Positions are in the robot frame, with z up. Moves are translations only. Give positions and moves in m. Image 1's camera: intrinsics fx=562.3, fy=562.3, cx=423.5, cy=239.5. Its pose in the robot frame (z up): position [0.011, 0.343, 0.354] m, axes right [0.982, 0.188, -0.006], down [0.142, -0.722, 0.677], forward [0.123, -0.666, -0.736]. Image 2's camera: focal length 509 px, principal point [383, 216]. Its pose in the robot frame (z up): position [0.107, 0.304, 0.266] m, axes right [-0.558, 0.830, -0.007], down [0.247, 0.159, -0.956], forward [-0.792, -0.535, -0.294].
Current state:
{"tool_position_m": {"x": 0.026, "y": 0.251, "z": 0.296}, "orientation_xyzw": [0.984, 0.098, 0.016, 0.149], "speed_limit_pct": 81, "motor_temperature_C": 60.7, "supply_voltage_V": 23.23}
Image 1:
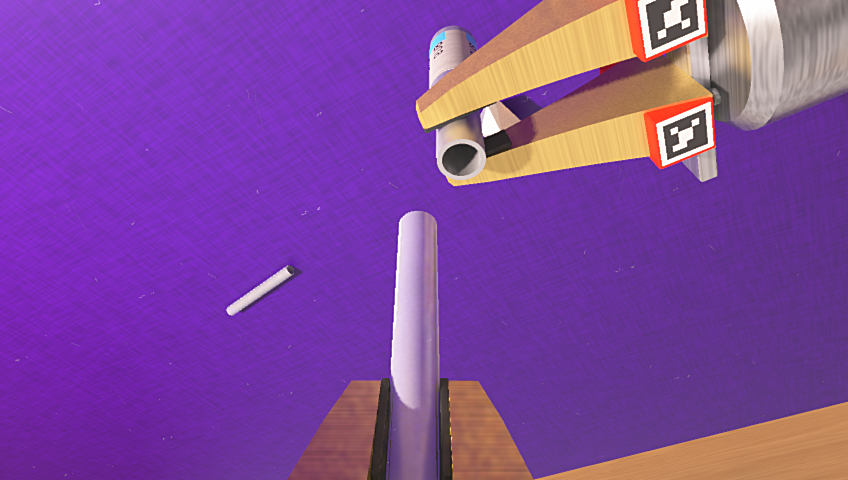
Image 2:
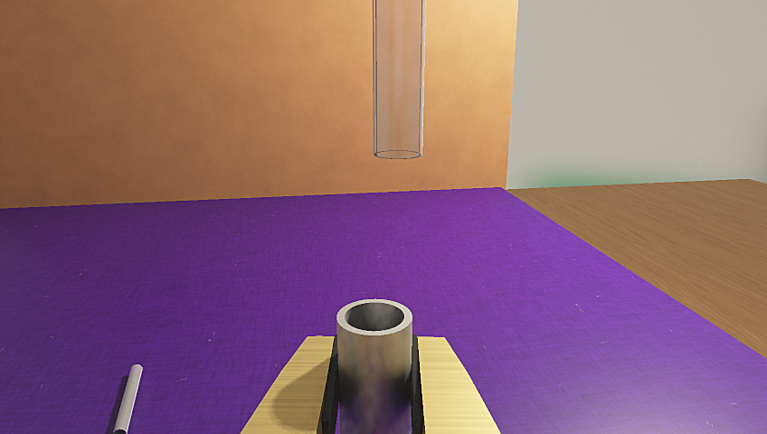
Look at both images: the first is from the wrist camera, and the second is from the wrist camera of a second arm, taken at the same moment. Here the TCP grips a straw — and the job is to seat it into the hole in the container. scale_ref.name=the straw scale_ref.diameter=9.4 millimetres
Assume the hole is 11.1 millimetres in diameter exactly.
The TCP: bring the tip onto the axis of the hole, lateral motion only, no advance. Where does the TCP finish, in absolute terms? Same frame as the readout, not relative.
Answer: {"x": 0.038, "y": 0.254, "z": 0.296}
